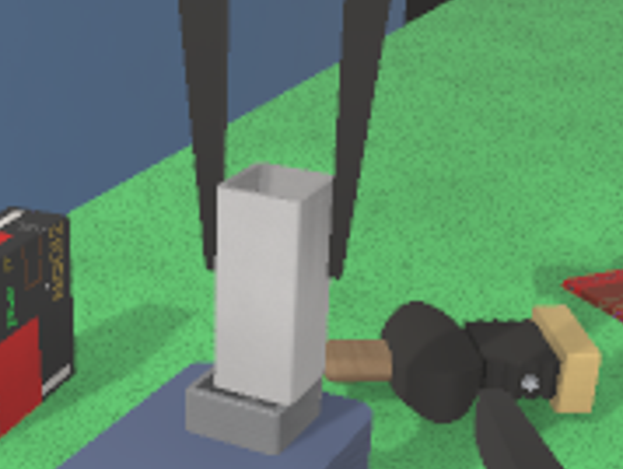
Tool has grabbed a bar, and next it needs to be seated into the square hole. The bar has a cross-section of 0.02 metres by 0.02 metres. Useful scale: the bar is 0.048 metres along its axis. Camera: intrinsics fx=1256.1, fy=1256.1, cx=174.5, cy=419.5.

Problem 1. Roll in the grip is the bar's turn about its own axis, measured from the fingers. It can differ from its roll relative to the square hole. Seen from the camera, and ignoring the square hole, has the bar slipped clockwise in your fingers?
Yes
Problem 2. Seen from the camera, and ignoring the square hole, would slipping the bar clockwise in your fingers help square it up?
No
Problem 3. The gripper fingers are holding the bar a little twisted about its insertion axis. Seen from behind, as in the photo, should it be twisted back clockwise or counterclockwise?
Counterclockwise
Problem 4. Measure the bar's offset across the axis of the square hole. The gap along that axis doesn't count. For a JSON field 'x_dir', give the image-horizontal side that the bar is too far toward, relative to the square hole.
right
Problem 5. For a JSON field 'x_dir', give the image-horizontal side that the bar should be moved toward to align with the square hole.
left
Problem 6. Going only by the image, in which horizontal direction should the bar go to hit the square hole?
Leftward
